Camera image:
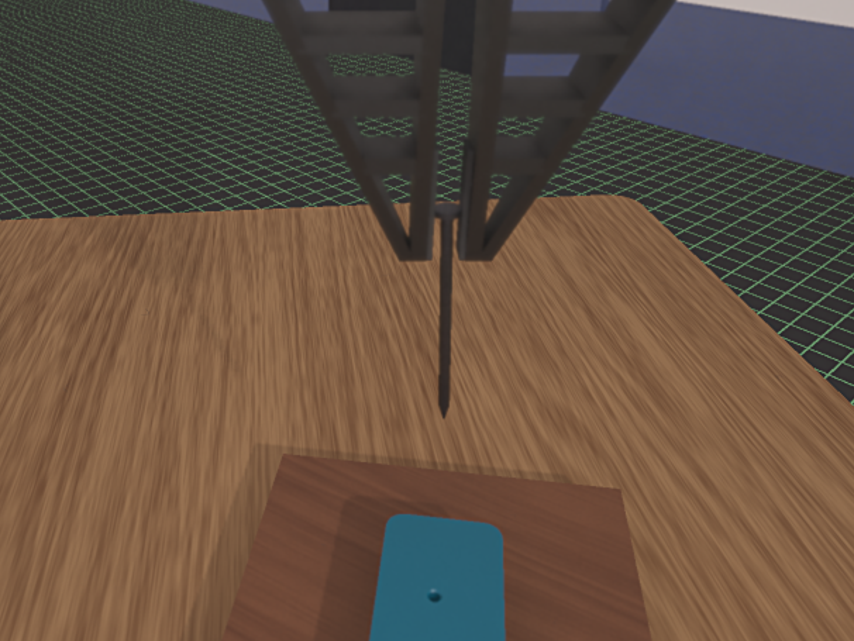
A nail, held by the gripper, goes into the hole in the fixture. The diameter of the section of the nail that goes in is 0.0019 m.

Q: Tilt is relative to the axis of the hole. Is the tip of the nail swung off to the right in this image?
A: Yes.

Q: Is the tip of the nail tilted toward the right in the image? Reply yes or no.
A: yes

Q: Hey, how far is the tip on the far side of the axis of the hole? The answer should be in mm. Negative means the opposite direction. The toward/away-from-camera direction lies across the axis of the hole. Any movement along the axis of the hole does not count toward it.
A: -0.3
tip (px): (443, 418)
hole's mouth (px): (434, 595)
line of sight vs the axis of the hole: 40 degrees
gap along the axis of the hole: 43.0 mm
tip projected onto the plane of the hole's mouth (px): (432, 596)
